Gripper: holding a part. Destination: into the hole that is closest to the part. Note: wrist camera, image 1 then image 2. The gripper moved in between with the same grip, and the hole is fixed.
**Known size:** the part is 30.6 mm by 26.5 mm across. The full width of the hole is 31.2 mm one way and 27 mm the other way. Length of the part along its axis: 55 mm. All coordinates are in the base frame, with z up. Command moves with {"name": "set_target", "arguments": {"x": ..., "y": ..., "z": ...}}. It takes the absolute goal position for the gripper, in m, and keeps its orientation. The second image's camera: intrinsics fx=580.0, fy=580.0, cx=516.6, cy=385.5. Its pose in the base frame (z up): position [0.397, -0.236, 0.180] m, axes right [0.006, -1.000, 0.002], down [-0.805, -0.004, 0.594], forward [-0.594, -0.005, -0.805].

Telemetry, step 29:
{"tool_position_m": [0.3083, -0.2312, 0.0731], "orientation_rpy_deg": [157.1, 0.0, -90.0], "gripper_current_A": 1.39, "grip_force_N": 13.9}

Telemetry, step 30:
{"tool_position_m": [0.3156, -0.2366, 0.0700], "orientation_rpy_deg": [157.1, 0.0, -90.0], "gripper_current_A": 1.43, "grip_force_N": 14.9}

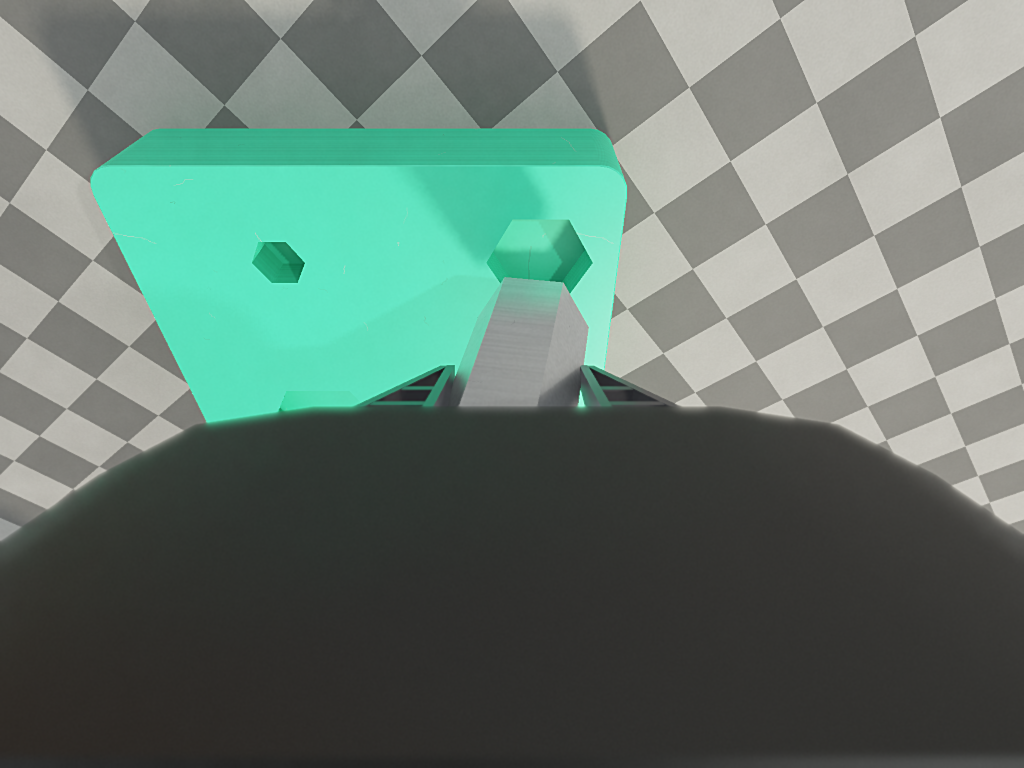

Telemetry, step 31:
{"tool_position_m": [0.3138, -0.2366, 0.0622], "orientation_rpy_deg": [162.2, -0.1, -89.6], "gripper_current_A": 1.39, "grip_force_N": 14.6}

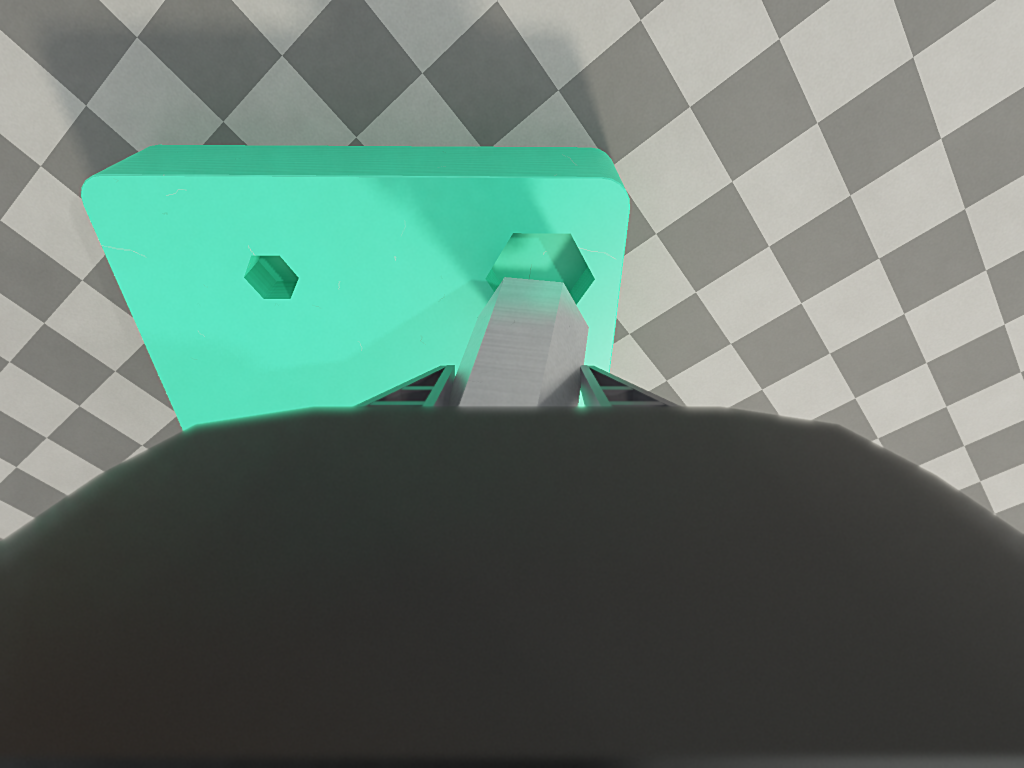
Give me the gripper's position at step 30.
[0.3156, -0.2366, 0.0700]
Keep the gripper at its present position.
{"name": "set_target", "arguments": {"x": 0.3138, "y": -0.2366, "z": 0.0622}}
